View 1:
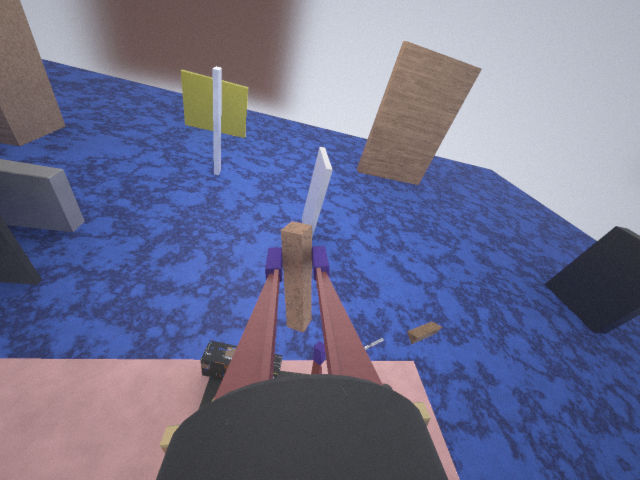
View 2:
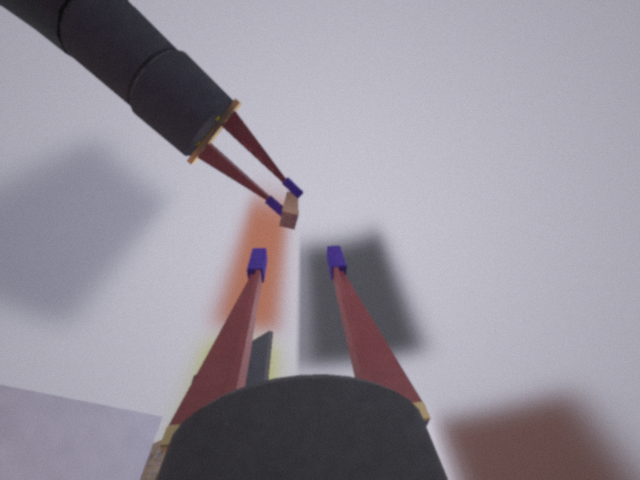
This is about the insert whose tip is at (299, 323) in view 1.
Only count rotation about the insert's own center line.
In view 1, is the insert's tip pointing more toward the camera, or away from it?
away
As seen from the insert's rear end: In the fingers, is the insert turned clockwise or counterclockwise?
clockwise
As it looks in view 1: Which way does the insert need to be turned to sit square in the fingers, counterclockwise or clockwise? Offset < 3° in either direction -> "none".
counterclockwise
